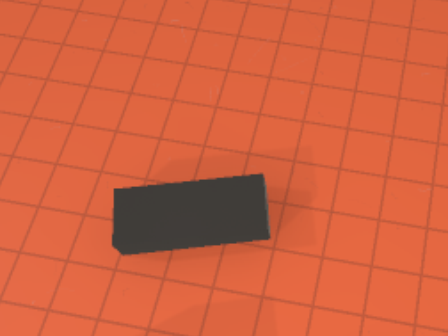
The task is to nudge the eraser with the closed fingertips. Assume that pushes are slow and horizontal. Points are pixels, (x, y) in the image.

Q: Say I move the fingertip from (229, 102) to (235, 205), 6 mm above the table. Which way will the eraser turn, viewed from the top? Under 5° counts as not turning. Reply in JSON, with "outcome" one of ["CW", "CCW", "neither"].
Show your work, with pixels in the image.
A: In the image, it goes mostly down.
The center of mass is at (193, 214).
The push's line passes right of the center of mass.
Pushing down, right of the center of mass, turns it clockwise.
Answer: {"outcome": "CW"}
